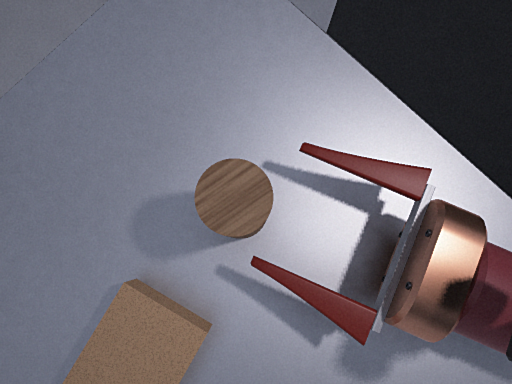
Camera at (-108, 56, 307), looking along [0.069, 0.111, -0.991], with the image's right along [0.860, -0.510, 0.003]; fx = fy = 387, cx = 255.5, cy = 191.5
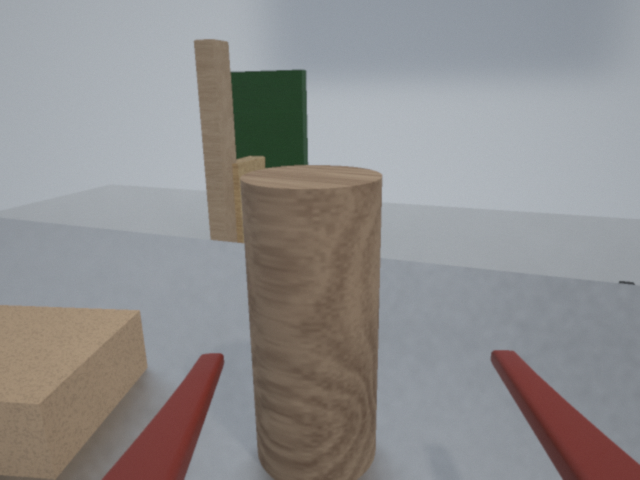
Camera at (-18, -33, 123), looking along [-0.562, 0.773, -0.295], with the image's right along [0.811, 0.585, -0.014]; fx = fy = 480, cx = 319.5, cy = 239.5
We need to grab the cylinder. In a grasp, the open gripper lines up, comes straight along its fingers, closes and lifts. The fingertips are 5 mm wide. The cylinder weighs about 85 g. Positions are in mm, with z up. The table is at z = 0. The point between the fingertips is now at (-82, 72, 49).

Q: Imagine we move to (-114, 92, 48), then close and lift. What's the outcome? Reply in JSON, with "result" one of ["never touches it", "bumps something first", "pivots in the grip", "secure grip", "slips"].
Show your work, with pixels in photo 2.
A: Open fingertips: (200, 312) and (414, 309)
Their height above the table: 48 mm
Way in: clear.
The fingers overlap it by 33 mm from their tips.
Width at the pads: 42 mm
Once gripped, the pads press on it head-on.
Weight: about 85 g
Center of mass: (314, 322)
The pads can hold that.
Answer: {"result": "secure grip"}

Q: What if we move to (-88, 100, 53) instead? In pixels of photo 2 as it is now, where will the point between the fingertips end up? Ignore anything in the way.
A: (383, 307)

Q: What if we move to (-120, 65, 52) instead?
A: (244, 325)

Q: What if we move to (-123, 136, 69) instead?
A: (352, 223)

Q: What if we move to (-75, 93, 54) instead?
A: (409, 320)
